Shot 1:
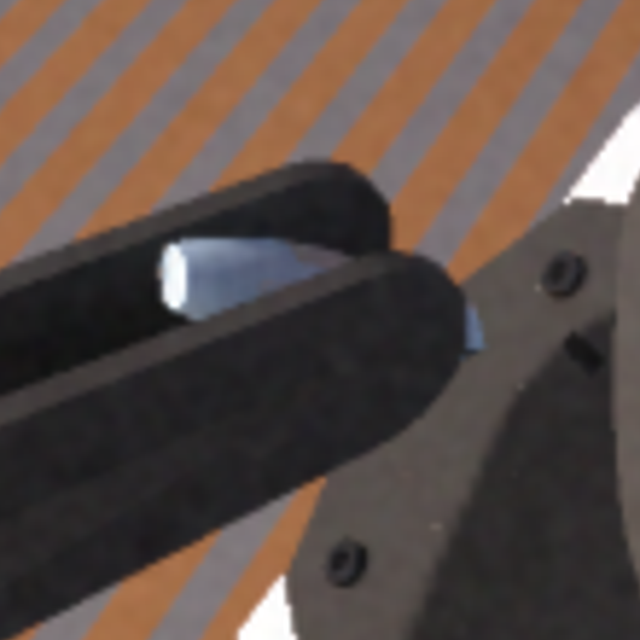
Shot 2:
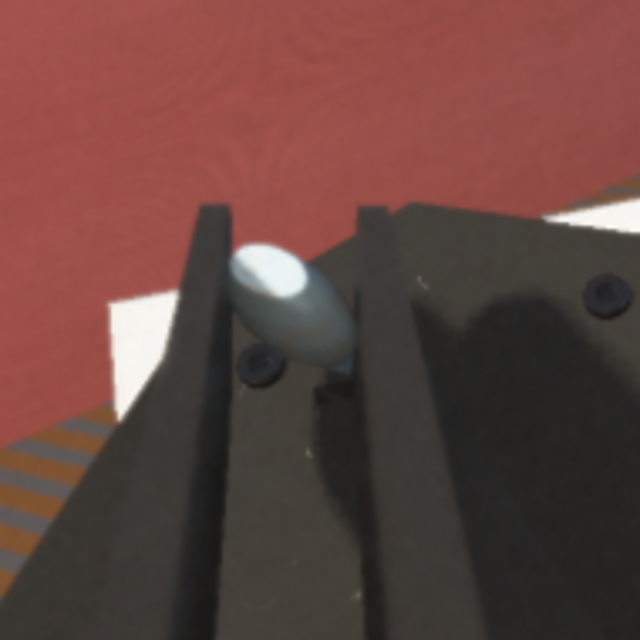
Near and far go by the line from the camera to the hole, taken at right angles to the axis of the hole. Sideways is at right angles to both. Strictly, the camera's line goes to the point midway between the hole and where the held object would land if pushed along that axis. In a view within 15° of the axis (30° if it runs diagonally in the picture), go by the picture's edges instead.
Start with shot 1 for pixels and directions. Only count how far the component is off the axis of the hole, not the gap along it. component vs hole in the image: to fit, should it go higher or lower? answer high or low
high

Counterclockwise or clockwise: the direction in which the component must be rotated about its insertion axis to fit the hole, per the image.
counterclockwise

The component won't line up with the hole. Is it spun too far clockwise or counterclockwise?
It's spun 30.8° too far clockwise.

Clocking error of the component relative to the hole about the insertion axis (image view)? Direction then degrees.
CW 30.8 deg

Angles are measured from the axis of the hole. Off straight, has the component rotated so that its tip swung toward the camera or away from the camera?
Toward the camera

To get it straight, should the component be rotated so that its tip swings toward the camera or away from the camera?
Away from the camera

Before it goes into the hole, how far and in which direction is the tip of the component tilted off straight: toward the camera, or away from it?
2.7° toward the camera

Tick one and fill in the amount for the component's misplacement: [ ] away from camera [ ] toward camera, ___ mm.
Away from camera, 0.6 mm

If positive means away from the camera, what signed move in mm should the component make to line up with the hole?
-0.6 mm

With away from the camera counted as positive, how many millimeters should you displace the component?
-0.6 mm

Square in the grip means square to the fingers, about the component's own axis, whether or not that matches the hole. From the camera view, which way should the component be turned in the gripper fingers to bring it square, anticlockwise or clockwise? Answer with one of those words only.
anticlockwise

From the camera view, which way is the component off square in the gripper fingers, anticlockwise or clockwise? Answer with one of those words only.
clockwise

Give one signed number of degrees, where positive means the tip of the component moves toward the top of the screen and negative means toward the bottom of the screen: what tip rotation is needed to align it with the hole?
-16.9
